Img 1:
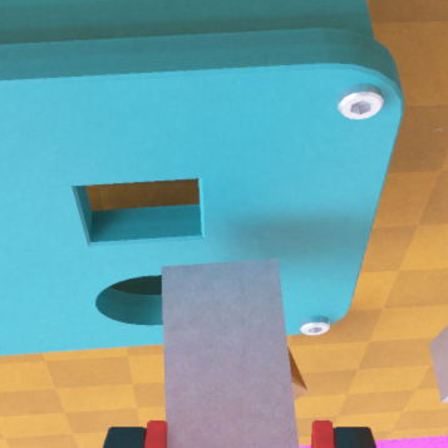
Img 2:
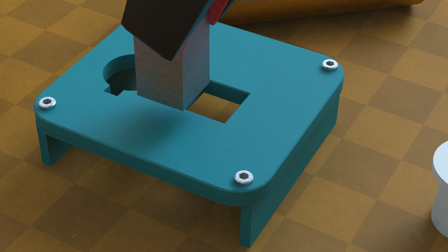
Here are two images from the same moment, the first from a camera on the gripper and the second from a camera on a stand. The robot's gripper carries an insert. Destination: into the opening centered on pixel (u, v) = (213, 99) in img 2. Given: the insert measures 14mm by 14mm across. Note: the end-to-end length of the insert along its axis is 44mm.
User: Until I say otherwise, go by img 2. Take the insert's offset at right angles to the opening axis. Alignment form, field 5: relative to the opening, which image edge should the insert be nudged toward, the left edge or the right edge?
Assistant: Right edge
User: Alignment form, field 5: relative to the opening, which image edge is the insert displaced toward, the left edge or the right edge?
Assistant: Left edge
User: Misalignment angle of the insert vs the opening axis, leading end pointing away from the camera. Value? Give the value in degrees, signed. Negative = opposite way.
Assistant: 0
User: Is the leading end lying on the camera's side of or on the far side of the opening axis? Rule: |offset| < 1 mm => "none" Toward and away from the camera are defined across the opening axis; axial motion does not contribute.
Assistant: camera's side
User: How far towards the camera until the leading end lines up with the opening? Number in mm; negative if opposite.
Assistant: -4.4
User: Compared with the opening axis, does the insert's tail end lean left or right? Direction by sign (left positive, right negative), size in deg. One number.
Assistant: 0
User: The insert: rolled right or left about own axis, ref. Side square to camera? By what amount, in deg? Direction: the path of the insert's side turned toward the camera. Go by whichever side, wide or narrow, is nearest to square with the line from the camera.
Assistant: left, 32°
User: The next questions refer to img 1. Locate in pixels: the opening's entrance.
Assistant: [142, 214]
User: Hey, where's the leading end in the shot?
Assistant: [220, 287]
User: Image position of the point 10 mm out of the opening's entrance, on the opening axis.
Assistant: [143, 288]
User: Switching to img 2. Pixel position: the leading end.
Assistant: [173, 88]
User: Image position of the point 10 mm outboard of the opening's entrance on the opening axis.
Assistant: [214, 70]
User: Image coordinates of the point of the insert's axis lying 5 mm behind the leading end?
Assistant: [173, 73]
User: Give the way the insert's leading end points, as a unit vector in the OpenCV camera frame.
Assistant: [-0.02, 0.77, 0.64]
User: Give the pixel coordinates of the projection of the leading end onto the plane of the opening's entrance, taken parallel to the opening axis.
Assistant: [174, 109]
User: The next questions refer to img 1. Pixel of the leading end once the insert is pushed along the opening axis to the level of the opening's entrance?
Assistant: [217, 236]
